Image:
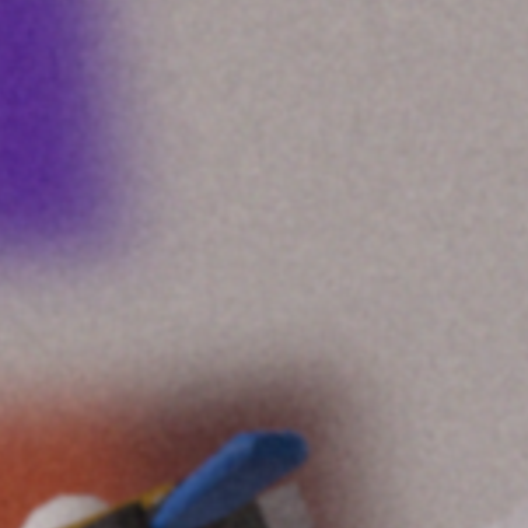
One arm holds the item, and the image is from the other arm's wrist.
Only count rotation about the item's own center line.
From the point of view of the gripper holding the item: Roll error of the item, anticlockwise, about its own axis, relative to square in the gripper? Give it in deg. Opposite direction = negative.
18

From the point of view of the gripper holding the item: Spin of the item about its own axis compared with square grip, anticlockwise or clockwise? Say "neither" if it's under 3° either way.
anticlockwise

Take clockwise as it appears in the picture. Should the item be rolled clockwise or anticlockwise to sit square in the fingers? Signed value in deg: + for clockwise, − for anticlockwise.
-18

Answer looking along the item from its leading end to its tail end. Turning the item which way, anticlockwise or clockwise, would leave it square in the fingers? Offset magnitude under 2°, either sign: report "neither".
anticlockwise
